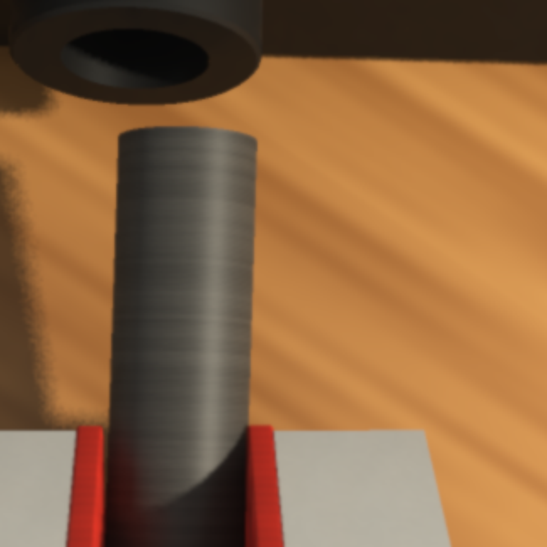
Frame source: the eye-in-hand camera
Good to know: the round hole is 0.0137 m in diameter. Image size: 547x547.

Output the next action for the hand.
Swing the grasped peg's rear end 10° toward the viewer, pivoting on its tip. Move the grasped peg 5.0 mm to the left. Then slide it straight in.
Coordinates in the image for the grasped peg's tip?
[187, 139]
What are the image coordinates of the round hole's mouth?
[135, 59]
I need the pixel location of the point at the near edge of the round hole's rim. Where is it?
[134, 28]
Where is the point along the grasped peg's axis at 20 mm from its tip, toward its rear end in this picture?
[180, 360]
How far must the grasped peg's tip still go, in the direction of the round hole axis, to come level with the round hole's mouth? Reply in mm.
7.7 mm
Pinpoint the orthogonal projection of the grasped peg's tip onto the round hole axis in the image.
[132, 139]
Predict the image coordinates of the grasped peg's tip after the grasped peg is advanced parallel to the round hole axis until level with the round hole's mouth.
[189, 60]
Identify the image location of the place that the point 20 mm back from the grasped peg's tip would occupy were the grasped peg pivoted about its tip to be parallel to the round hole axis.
[182, 354]
